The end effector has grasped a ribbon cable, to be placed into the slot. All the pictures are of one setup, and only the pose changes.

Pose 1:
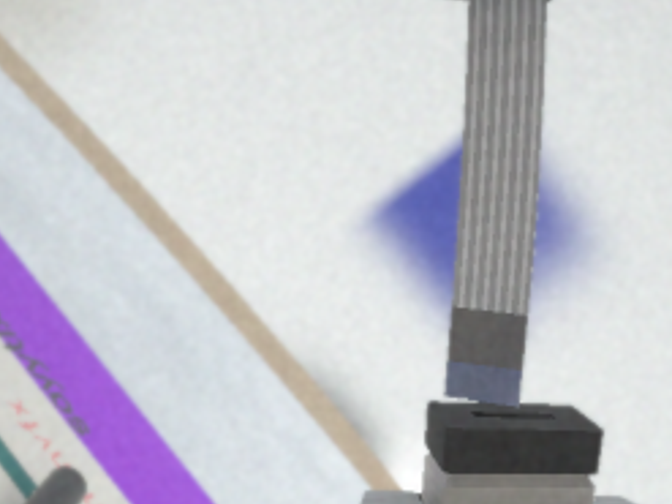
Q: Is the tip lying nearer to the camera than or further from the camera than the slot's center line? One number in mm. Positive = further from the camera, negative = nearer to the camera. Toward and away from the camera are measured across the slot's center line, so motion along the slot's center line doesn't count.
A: -1.2
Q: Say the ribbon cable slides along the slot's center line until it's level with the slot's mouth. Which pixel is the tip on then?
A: (480, 414)
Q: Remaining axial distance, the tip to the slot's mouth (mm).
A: 1.5 mm

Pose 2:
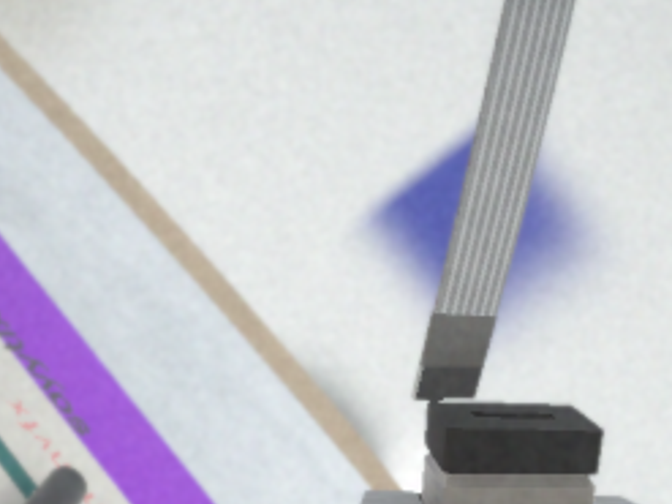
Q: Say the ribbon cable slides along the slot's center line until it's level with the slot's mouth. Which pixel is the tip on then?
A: (442, 409)
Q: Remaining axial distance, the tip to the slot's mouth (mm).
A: 1.3 mm

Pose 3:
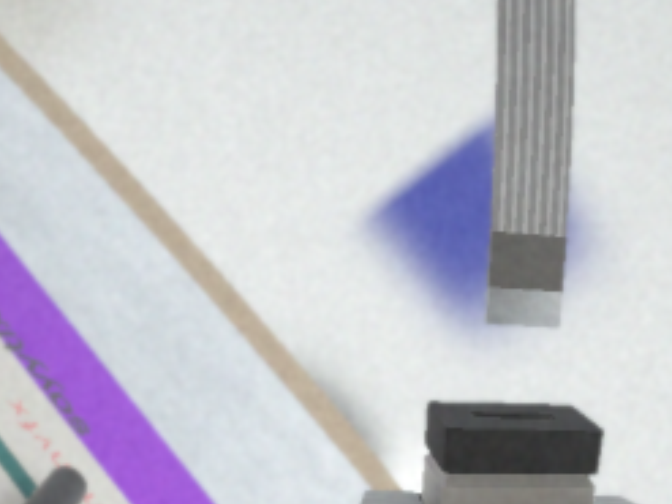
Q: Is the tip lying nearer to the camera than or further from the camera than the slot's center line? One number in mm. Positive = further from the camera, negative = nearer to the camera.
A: 0.0
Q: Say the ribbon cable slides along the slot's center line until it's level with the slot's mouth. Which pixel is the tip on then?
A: (514, 415)
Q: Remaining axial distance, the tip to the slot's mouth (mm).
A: 10.2 mm

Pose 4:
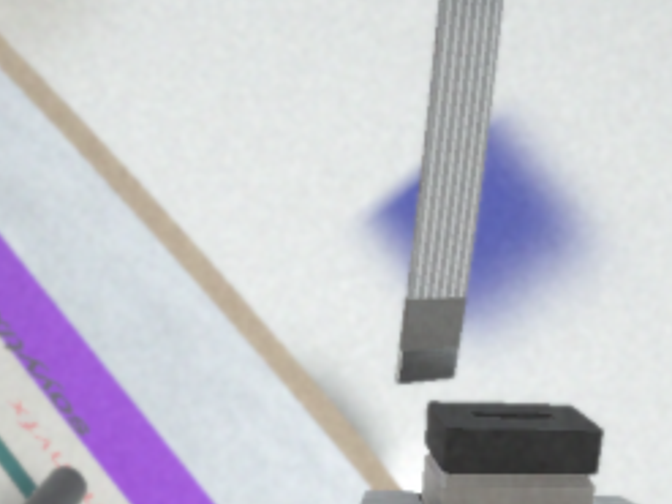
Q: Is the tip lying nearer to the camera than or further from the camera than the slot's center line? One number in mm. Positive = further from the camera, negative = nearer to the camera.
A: 4.0
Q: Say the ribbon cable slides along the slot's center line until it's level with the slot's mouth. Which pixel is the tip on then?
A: (424, 397)
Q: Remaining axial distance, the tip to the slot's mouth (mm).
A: 2.1 mm

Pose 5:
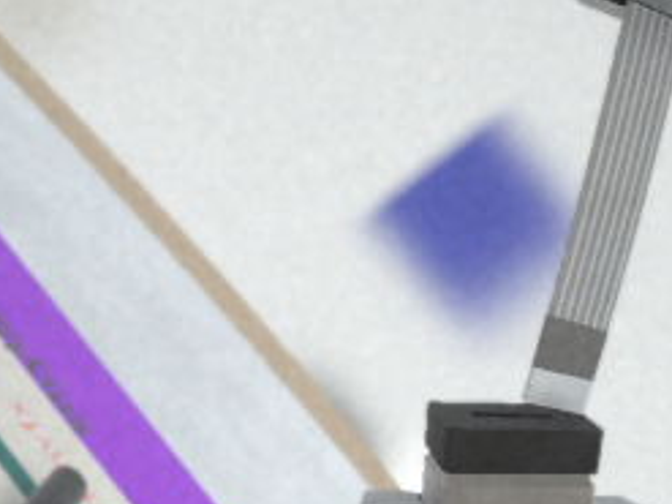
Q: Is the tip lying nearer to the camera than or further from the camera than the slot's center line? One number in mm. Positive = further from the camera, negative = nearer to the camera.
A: 1.7
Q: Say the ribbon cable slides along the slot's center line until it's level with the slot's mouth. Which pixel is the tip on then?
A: (551, 416)
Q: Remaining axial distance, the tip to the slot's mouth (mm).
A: 1.0 mm

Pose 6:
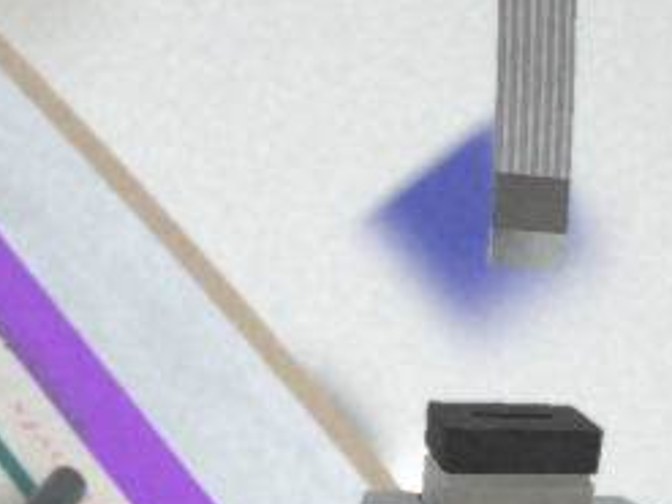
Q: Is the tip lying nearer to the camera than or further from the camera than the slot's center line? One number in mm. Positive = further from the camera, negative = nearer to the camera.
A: 0.0
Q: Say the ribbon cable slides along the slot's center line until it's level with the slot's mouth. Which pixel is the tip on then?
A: (514, 415)
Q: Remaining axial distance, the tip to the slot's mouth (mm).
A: 16.5 mm

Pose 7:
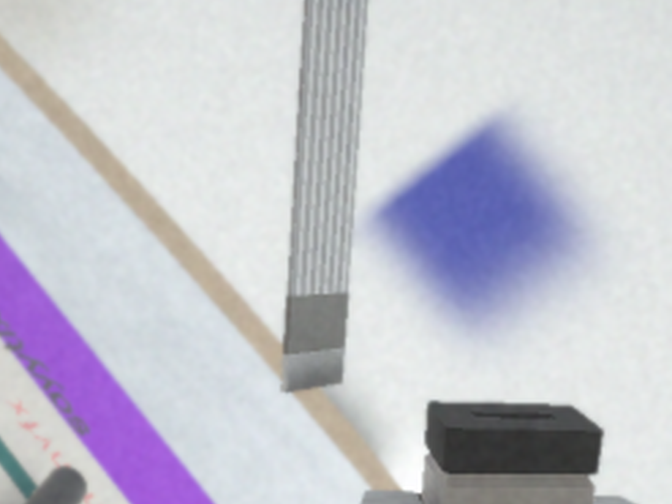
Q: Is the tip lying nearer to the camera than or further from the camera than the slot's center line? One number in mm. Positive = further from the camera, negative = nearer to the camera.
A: -5.0
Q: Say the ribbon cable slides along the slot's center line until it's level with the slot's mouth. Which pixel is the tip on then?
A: (312, 414)
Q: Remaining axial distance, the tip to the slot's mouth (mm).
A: 3.0 mm

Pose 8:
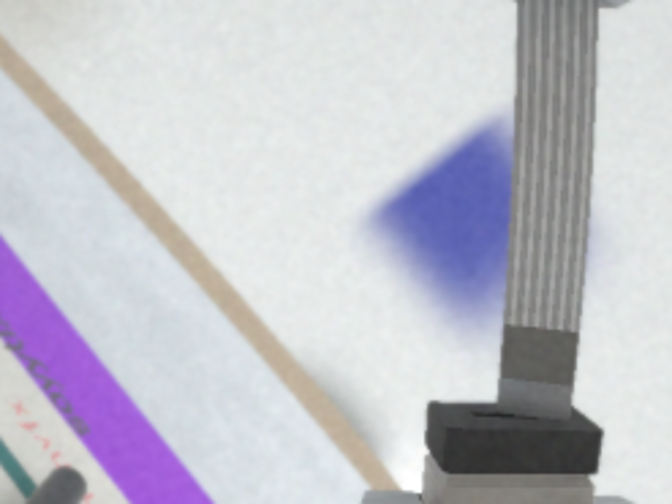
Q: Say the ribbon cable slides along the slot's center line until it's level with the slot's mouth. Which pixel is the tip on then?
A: (532, 417)
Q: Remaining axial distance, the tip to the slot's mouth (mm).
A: 0.2 mm
